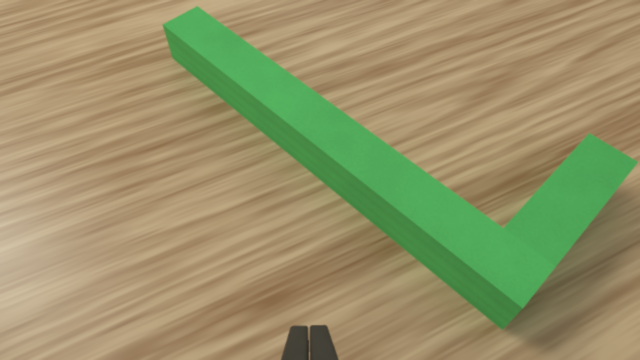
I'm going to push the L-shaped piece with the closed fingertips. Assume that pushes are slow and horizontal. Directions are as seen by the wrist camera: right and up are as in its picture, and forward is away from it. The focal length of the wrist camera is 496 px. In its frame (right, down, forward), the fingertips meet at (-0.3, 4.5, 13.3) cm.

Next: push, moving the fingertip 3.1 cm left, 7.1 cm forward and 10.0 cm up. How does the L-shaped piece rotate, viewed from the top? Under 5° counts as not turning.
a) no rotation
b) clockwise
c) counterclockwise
b

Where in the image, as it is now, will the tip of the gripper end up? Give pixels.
(237, 45)

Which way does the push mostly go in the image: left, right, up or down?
up
